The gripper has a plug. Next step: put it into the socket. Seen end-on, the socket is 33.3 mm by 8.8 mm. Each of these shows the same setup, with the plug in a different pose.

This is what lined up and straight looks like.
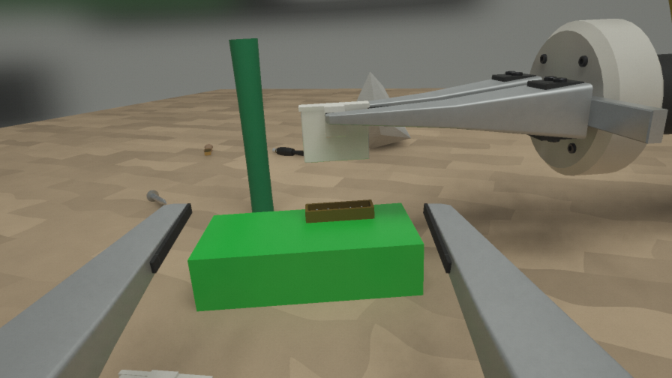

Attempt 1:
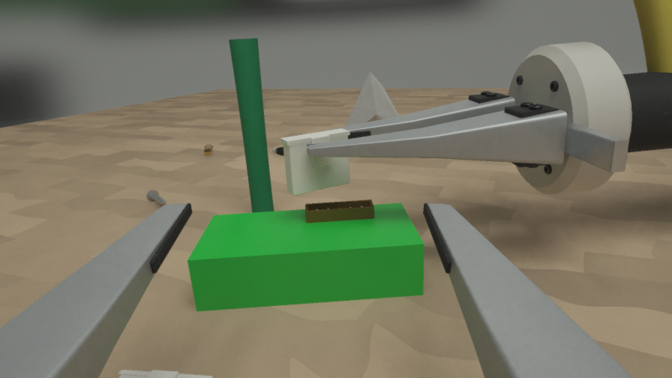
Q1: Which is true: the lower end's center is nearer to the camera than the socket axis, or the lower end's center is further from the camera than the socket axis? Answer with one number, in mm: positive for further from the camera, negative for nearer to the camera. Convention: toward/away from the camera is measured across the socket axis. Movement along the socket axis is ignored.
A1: -0.1
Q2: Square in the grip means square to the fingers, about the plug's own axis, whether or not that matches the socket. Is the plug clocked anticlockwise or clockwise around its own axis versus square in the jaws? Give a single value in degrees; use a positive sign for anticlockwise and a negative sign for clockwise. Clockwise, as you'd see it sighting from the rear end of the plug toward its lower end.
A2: 25
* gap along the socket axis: 11.1 mm

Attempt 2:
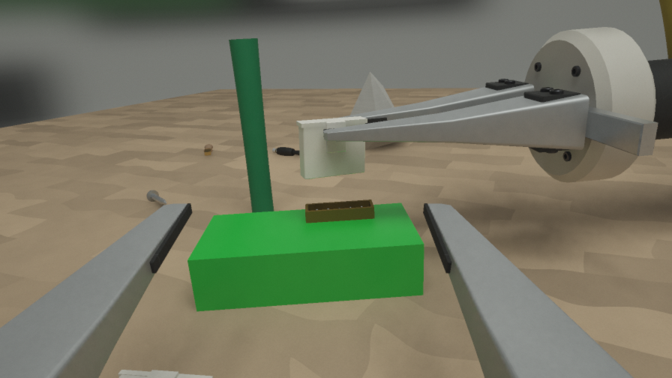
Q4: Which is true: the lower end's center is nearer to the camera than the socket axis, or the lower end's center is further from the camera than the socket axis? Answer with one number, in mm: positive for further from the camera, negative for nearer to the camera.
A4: -0.6
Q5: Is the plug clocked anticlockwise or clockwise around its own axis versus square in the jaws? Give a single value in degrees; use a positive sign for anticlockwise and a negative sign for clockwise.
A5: 18
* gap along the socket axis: 18.1 mm

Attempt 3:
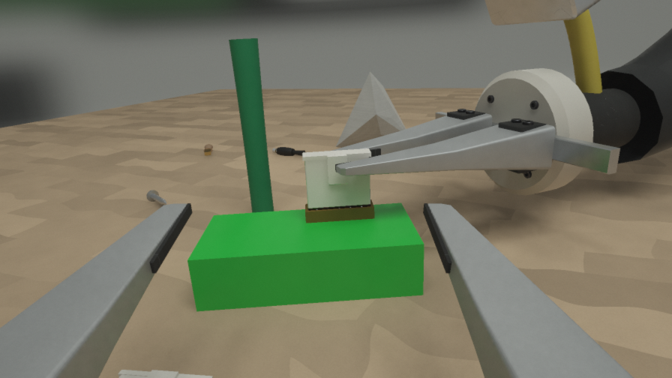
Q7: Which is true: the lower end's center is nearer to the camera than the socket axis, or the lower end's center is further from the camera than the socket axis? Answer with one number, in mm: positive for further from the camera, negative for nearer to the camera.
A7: 0.0
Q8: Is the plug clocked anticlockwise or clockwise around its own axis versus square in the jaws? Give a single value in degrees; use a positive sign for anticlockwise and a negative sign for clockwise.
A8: -19
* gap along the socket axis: 1.1 mm

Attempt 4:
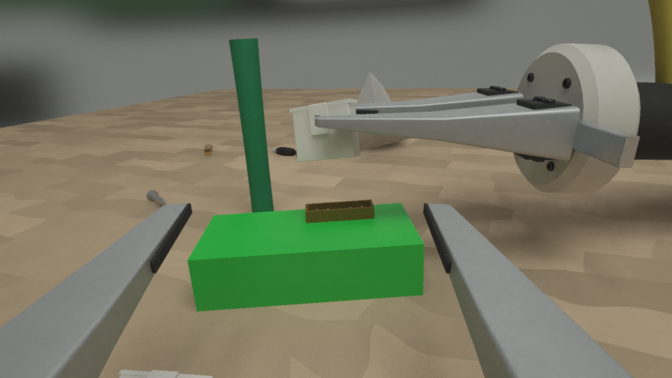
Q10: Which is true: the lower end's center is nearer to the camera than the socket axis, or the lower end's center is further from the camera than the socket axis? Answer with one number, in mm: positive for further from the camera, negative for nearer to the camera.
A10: -0.1
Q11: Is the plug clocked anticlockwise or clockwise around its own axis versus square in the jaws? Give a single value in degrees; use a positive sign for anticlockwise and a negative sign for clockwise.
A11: -29
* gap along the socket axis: 26.0 mm

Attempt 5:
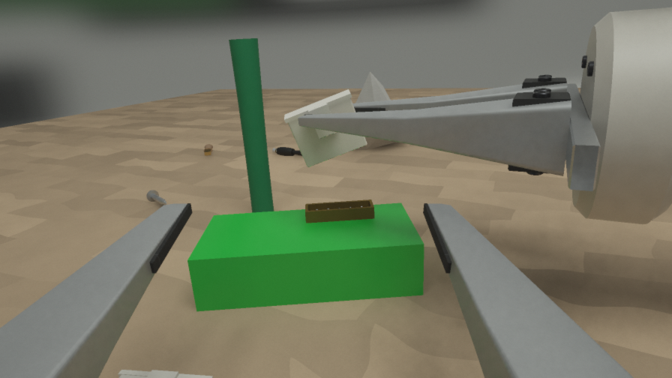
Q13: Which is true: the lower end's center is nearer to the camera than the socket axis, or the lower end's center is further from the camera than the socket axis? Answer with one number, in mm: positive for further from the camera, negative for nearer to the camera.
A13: 3.5
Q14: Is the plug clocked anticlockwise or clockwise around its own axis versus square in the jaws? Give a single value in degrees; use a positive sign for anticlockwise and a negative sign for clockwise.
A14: 28
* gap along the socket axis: 27.7 mm

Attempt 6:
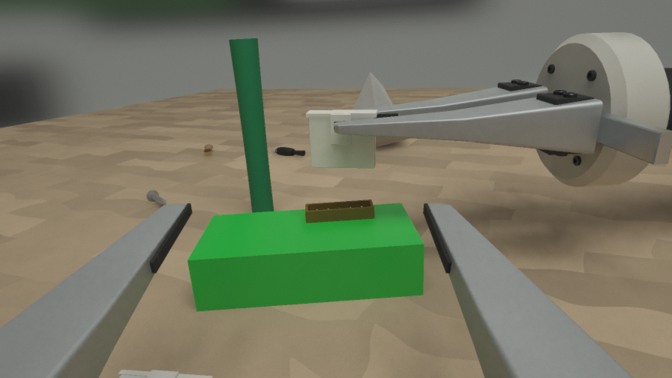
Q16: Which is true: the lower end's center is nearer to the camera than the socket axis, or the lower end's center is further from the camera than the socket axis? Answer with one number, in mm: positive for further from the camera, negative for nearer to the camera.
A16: 0.7
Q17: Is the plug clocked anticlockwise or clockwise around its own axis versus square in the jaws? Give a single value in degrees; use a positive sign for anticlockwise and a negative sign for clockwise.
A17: -12
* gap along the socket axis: 21.9 mm

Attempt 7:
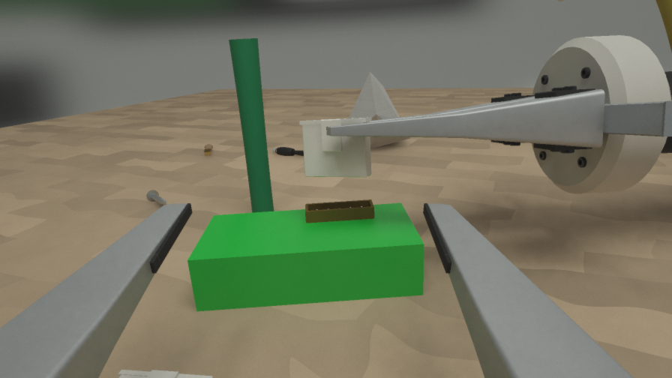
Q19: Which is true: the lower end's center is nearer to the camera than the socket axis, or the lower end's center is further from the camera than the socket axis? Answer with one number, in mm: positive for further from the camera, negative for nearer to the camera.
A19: -8.7
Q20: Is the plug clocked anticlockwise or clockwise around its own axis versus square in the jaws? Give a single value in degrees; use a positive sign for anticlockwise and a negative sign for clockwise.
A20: -26
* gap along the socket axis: 19.4 mm
